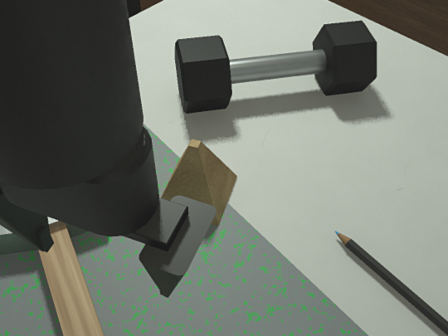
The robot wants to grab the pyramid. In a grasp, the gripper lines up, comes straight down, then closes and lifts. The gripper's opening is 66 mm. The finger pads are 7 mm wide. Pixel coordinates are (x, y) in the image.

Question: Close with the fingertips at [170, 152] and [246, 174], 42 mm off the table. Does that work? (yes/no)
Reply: yes
